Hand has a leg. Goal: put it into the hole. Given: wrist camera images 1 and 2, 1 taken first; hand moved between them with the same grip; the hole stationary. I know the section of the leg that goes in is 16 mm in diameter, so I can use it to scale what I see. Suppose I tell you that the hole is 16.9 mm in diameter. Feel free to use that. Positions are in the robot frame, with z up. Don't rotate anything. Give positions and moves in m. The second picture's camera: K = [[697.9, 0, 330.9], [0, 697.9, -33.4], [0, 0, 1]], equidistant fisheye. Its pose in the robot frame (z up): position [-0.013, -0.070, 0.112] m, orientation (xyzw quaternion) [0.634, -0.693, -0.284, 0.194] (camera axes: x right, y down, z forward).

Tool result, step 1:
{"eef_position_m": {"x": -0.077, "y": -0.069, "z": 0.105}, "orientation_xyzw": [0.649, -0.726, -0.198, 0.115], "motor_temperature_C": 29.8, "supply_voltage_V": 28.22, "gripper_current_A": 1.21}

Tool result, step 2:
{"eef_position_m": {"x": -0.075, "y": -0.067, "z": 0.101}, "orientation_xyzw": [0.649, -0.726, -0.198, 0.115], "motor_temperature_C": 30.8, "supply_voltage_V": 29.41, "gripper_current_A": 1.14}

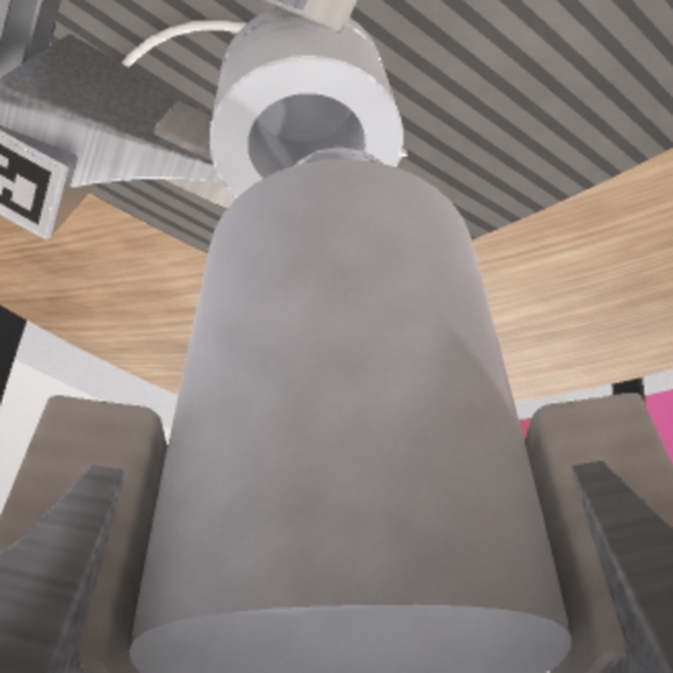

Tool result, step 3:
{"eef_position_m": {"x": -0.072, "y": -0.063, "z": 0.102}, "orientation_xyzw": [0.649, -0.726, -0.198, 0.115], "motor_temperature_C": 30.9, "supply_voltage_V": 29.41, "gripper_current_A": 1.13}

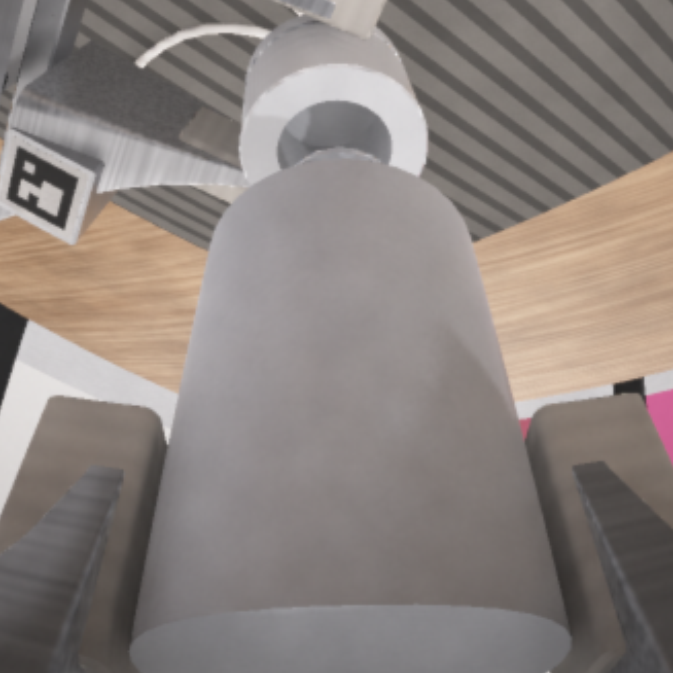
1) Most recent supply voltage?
29.41 V
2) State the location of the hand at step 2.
{"x": -0.075, "y": -0.067, "z": 0.101}
